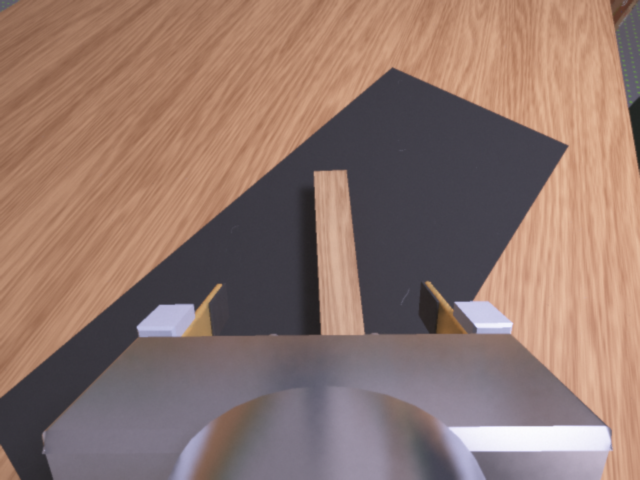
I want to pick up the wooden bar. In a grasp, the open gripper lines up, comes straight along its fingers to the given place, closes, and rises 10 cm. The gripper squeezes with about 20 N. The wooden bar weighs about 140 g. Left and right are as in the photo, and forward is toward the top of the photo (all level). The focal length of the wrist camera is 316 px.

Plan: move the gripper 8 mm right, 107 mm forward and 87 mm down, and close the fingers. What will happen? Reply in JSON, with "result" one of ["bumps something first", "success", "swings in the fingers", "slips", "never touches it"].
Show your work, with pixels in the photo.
Open fingertips: [277, 220] and [385, 219]
Their height above the table: 43 mm
Way in: clear.
Between the pads: nothing. They close 7 mm to the side of it.
Answer: {"result": "never touches it"}
